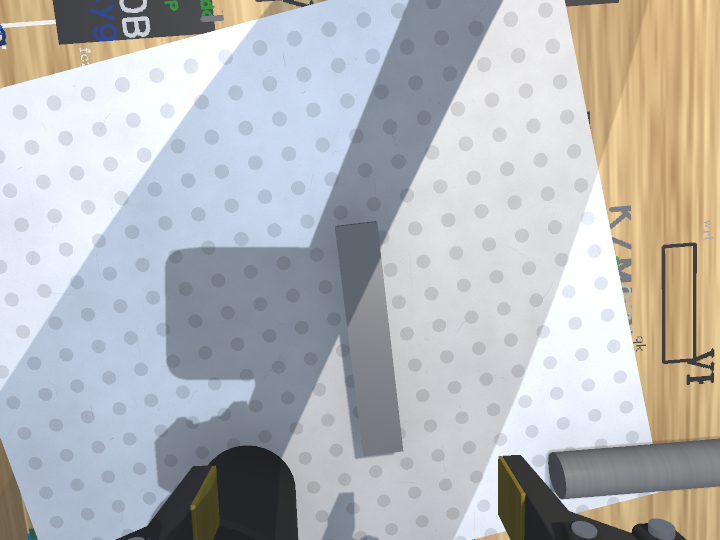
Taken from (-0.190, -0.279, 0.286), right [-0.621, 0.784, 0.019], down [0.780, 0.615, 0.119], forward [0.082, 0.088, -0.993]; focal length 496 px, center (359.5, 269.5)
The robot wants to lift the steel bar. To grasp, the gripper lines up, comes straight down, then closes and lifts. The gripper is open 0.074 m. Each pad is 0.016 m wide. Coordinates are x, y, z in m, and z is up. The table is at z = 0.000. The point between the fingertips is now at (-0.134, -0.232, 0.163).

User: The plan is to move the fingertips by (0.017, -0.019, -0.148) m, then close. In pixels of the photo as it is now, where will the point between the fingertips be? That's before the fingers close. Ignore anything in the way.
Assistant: (308, 345)

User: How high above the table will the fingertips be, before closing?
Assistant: 0.014 m

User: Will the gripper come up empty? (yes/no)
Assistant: yes
